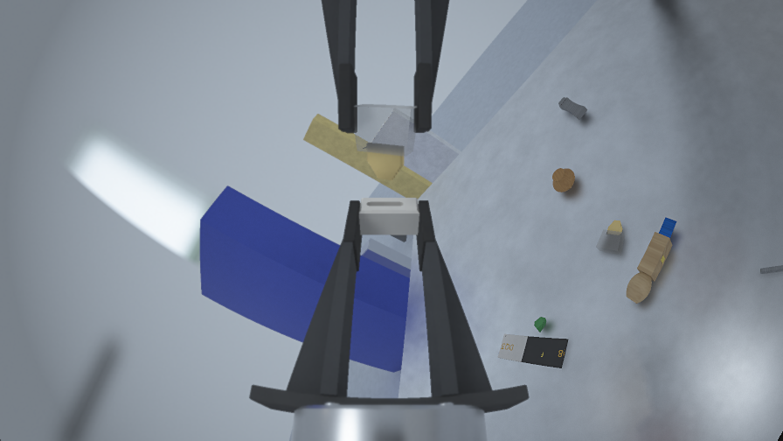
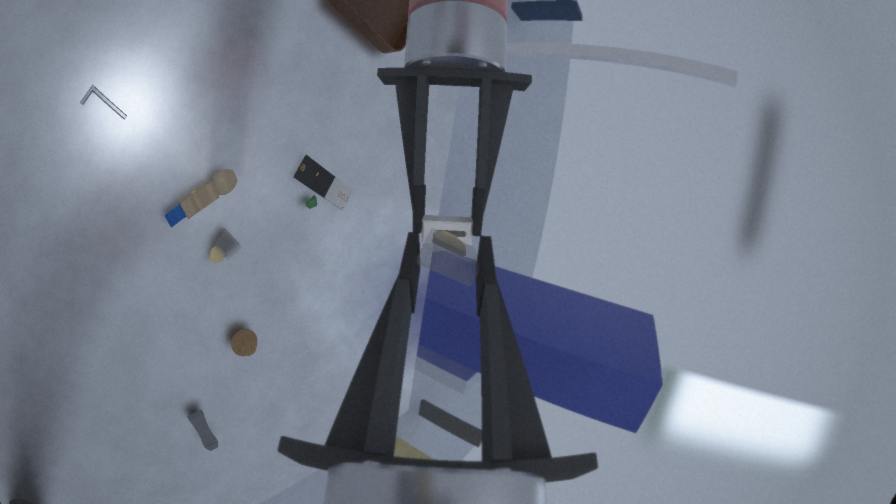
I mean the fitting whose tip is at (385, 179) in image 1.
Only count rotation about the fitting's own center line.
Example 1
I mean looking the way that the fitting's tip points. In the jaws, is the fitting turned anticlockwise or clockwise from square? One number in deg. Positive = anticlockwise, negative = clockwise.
-24
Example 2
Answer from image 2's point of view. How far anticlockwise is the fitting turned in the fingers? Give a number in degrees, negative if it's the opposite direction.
-24
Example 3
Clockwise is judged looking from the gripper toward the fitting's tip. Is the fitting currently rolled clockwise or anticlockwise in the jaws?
clockwise
